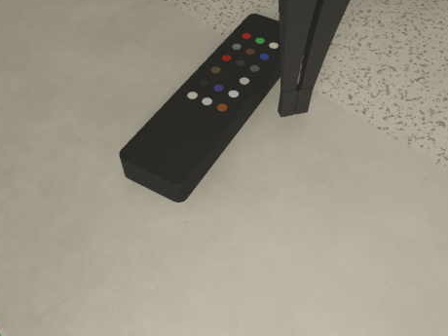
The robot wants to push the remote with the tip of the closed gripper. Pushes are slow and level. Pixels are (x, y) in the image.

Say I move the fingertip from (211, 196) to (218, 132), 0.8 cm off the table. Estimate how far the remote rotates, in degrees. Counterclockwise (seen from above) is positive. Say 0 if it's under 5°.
-10
